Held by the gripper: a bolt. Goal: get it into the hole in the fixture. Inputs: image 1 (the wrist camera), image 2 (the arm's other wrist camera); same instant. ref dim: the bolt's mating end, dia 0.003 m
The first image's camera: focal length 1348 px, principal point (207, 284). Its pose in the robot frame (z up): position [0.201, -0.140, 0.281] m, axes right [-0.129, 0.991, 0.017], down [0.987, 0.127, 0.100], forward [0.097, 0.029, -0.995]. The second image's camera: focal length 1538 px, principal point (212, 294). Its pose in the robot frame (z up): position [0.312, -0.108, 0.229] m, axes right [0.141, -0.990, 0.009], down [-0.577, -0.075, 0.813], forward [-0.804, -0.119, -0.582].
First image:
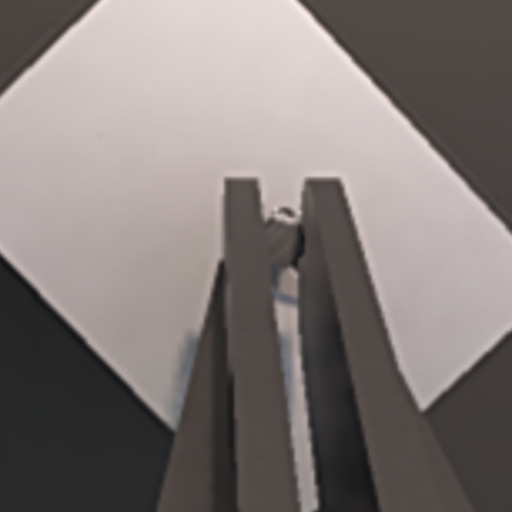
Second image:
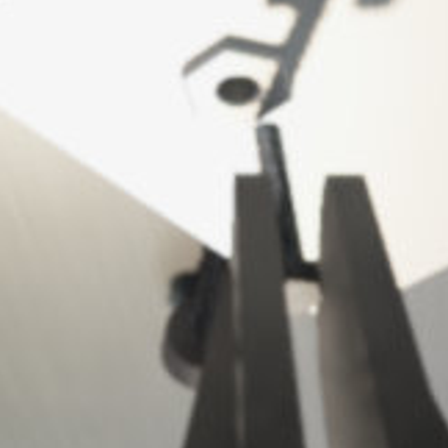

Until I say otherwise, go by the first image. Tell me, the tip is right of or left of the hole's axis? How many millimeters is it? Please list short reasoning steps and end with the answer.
Tip at (283, 219), hole at (307, 259)
Gap along the axis ≈ 0.8 mm
Pushed straight in, it lands at (282, 219)
Its miss has a component of 25.0 px left
Scale that way ≈ 9.14 px/mm
Offset = 25.0 / 9.14 = 2.7 mm
Answer: left, 2.7 mm
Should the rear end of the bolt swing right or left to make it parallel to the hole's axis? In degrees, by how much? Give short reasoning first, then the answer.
Tip at (283, 219)
10 mm back along its center line: (281, 230)
If it were straight, that would be at (290, 224)
The difference has a component of 8.9 px left
At about 9.88 px/mm, that's 8.9 / 9.88 = 0.9 mm
Its rear end leans asin(0.9 / 10) = 5° that way, so its tip points right
Answer: right, 5°
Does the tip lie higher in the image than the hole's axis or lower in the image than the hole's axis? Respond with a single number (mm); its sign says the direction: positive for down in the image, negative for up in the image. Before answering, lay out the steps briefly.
Tip at (283, 219), hole at (307, 259)
Gap along the axis ≈ 0.8 mm
Pushed straight in, it lands at (282, 219)
Its miss has a component of 40.1 px up in the image
Scale that way ≈ 9.14 px/mm
Offset = 40.1 / 9.14 = 4.4 mm
Answer: -4.4
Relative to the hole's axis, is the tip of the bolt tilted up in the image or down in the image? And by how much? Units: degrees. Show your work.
Tip at (283, 219)
10 mm back along its center line: (281, 230)
If it were straight, that would be at (290, 224)
The difference has a component of 5.9 px down in the image
At about 9.88 px/mm, that's 5.9 / 9.88 = 0.6 mm
Its rear end leans asin(0.6 / 10) = 3° that way, so its tip points up in the image
Answer: up, 3°
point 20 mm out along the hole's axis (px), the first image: (326, 276)
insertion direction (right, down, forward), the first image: [-0.02, -0.10, 0.99]
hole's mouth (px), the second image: (238, 91)
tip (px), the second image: (266, 130)
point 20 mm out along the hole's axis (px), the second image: (242, 271)
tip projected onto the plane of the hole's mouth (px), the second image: (266, 124)
